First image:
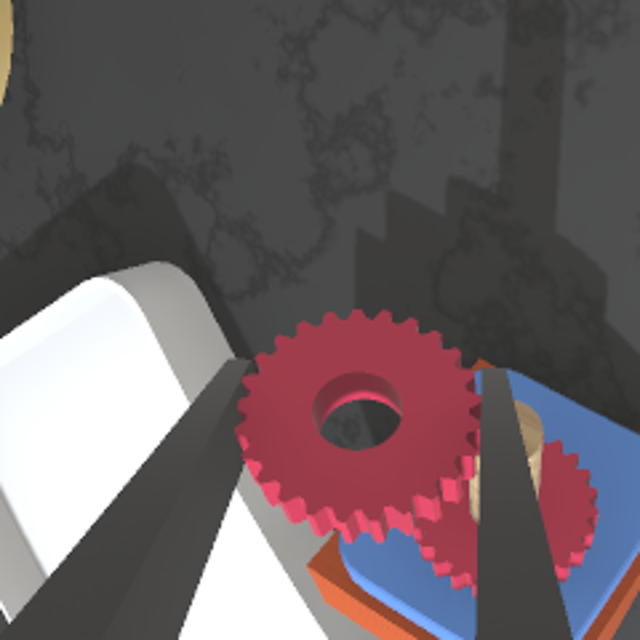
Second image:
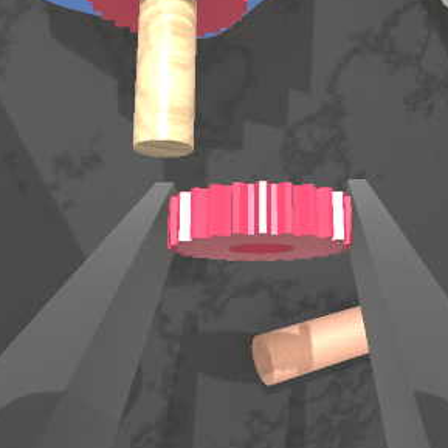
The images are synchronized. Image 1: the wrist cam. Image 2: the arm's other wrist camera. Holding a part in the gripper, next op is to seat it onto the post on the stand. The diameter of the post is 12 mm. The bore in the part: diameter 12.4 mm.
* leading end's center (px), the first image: (363, 435)
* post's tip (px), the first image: (504, 431)
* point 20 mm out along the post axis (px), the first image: (504, 372)
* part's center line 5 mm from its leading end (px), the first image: (359, 421)
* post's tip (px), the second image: (163, 148)
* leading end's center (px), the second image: (261, 203)
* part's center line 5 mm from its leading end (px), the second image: (261, 230)
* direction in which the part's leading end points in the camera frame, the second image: [-0.02, -0.96, 0.26]
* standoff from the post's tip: 13.3 mm
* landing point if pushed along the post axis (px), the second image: (260, 136)
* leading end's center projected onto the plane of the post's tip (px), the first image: (372, 471)

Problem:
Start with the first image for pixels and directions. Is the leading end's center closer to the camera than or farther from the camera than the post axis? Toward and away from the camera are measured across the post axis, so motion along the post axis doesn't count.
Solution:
closer

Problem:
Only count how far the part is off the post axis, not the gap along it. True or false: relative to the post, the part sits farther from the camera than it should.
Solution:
False

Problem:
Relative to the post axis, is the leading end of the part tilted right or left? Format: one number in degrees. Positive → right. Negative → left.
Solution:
0
